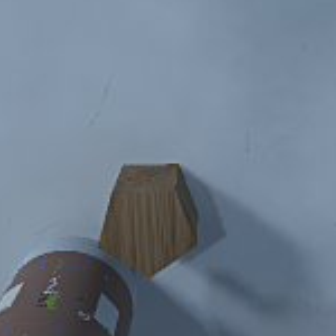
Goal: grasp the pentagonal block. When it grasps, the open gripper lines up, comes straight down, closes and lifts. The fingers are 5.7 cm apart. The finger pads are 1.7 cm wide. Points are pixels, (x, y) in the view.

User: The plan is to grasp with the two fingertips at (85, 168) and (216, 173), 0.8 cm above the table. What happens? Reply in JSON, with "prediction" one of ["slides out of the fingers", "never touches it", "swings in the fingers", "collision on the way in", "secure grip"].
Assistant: {"prediction": "secure grip"}
